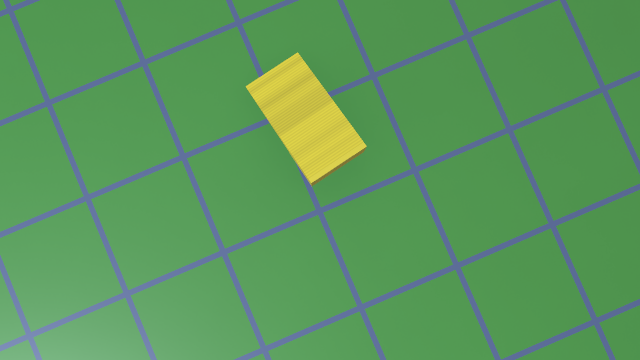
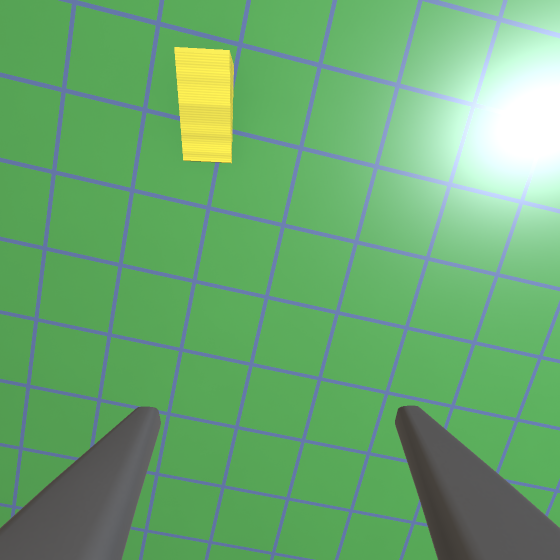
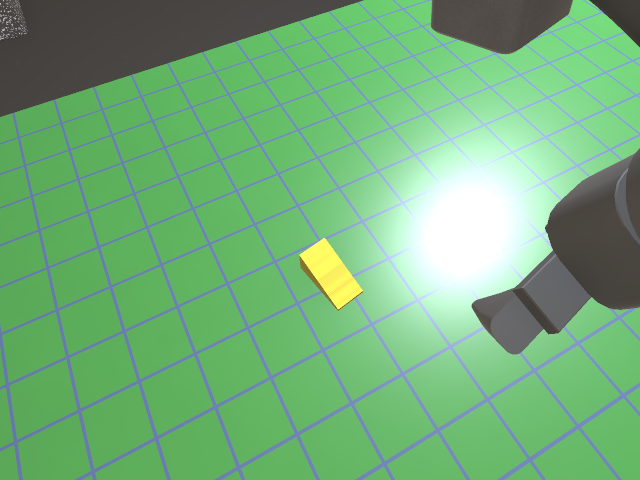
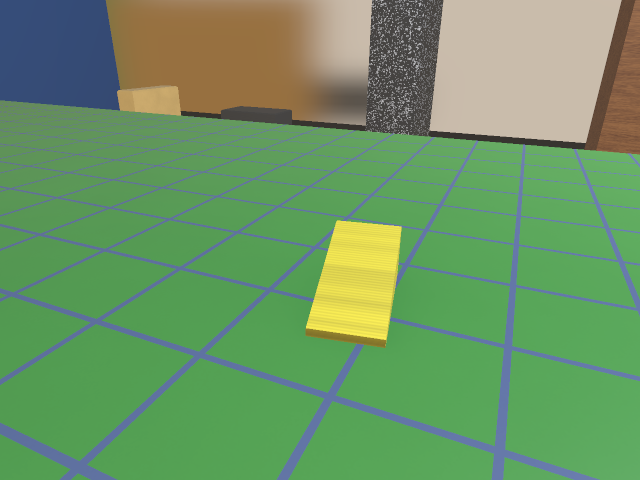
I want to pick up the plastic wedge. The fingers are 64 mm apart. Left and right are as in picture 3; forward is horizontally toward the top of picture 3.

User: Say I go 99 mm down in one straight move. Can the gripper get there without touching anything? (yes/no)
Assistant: yes
